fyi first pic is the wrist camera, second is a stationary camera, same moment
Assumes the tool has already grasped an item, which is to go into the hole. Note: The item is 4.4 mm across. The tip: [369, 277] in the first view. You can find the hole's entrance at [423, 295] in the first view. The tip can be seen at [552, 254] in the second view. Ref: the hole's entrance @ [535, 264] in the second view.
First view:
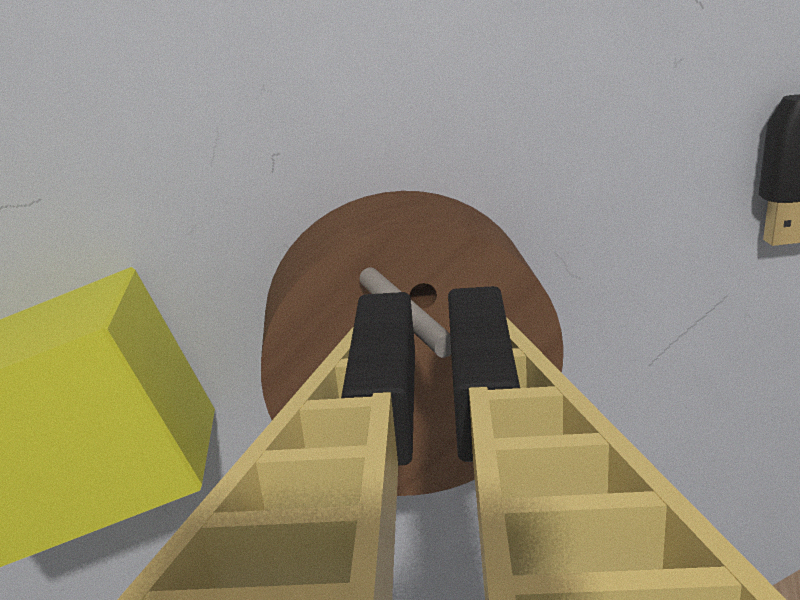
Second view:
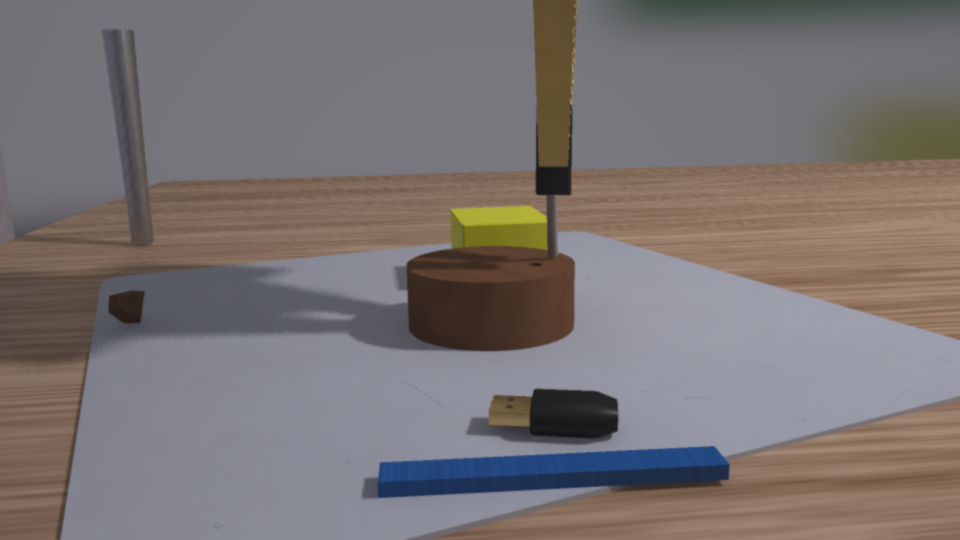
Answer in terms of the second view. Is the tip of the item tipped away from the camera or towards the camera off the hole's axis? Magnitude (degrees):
away, 18 degrees
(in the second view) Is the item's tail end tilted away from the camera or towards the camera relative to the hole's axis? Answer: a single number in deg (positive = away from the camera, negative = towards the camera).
-18
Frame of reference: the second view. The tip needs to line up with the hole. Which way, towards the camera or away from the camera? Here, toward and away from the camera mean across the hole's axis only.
towards
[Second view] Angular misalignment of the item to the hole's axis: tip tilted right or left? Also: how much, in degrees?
right, 1 degree
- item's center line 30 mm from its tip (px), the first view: [431, 332]
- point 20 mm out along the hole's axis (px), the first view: [437, 337]
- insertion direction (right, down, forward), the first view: [-0.11, -0.41, 0.90]
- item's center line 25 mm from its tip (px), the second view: [551, 200]
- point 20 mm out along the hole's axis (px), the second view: [535, 215]
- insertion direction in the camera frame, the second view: [0.02, 0.97, 0.23]
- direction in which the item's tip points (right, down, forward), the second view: [0.06, 0.86, 0.51]
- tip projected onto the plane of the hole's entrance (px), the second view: [552, 258]
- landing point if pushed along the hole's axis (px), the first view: [368, 274]
